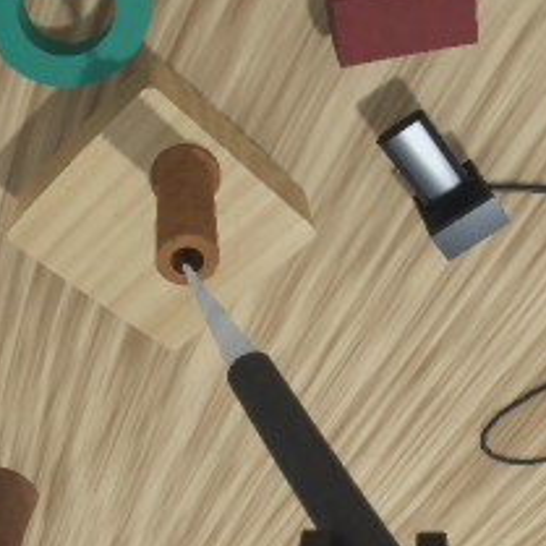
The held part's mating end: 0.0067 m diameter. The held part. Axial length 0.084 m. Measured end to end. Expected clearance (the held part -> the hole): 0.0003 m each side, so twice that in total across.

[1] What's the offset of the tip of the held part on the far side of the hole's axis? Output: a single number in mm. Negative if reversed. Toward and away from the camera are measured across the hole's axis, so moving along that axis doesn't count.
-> -3
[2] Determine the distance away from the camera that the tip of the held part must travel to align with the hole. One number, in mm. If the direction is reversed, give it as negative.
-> 3
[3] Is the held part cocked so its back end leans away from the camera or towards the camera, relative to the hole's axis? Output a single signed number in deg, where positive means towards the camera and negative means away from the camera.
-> 3
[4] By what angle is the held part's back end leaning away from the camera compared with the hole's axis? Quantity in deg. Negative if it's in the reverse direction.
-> -3
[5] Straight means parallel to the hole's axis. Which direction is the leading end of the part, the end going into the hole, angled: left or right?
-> left
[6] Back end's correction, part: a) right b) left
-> b
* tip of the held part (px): (186, 266)
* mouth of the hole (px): (187, 261)
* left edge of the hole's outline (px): (170, 261)
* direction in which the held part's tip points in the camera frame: [-0.51, -0.58, 0.64]
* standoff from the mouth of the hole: 6 mm
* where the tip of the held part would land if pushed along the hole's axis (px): (185, 249)
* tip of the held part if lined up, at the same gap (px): (187, 278)
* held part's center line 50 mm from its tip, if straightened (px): (196, 459)
